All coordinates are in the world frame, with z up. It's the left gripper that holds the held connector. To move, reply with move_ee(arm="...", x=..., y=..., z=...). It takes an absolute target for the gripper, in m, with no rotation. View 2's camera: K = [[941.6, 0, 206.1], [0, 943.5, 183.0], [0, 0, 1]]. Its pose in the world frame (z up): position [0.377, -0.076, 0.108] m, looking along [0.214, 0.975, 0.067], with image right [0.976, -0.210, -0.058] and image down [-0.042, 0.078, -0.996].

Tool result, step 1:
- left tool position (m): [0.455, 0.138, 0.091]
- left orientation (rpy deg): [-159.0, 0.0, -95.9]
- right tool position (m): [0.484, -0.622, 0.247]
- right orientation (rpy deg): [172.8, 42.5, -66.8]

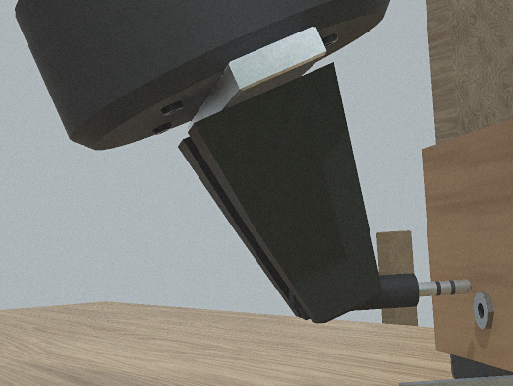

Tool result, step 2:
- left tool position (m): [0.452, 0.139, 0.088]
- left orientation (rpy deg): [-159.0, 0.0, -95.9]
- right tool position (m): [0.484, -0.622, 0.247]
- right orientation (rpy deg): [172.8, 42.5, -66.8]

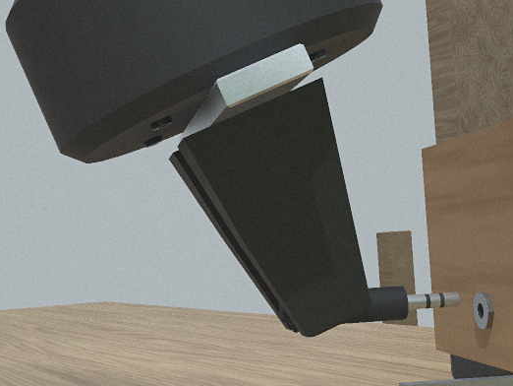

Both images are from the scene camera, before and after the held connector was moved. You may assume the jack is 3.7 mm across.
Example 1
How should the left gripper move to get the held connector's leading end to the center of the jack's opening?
move_ee(arm="left", x=0.457, y=0.139, z=0.085)
